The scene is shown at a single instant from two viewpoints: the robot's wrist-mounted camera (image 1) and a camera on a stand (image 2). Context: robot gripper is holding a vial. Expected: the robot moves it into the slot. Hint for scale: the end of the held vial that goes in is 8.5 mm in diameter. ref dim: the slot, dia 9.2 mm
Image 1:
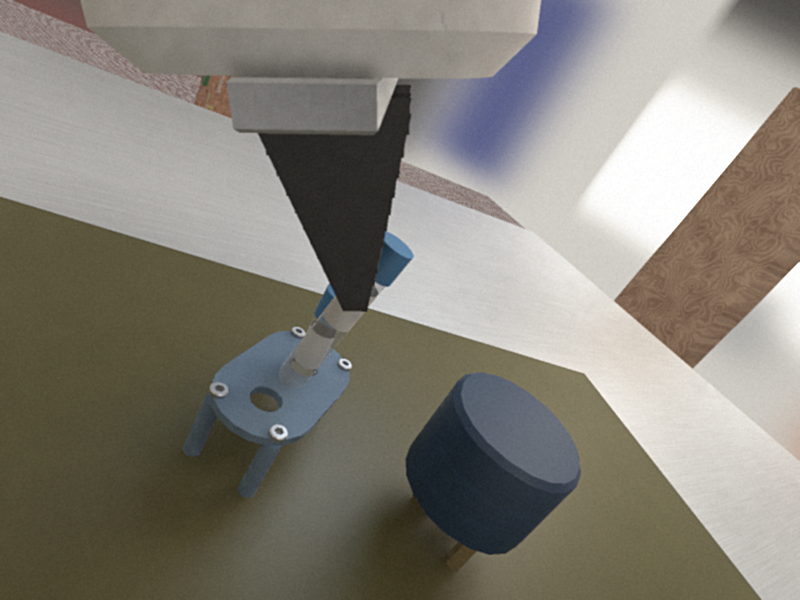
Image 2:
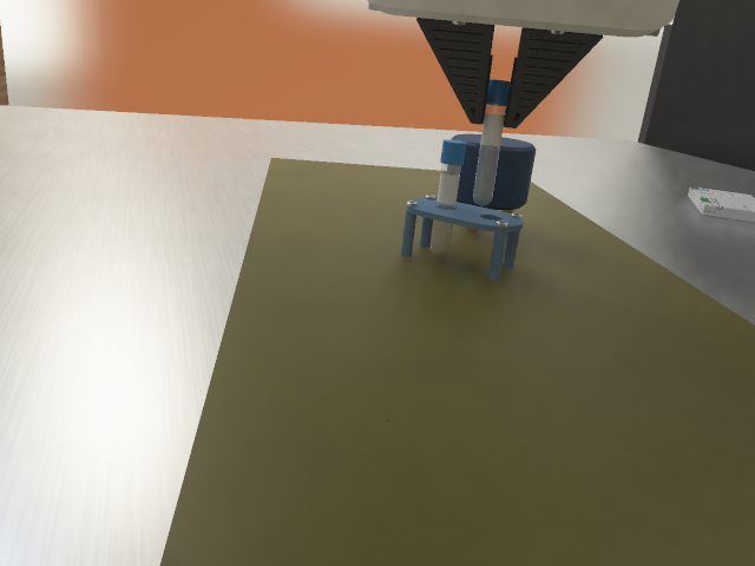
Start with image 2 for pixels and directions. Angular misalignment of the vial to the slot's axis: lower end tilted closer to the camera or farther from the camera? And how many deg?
9° closer
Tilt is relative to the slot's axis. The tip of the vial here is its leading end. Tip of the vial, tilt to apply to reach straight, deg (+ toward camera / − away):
-9°
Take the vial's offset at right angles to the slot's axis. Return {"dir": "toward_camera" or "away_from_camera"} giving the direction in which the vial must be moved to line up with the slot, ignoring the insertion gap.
{"dir": "toward_camera"}
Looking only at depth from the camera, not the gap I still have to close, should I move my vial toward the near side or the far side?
Toward the near side.
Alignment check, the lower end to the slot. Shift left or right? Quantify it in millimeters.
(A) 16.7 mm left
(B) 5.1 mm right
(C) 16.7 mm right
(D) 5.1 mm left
B
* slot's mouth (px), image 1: (266, 398)
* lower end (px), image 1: (287, 382)
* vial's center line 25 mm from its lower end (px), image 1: (335, 322)
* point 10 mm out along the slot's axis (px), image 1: (279, 373)
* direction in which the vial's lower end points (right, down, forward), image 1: [-0.60, 0.71, 0.38]
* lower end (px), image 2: (481, 205)
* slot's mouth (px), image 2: (491, 217)
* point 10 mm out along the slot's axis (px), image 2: (494, 194)
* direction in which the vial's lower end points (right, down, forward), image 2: [-0.12, 0.97, 0.20]
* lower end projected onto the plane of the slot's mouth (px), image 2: (480, 213)
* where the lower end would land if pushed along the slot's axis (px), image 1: (282, 392)
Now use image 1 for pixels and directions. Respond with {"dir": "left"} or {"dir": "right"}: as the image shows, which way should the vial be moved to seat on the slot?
{"dir": "left"}
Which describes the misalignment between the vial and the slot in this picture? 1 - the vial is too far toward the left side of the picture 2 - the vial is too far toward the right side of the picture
2
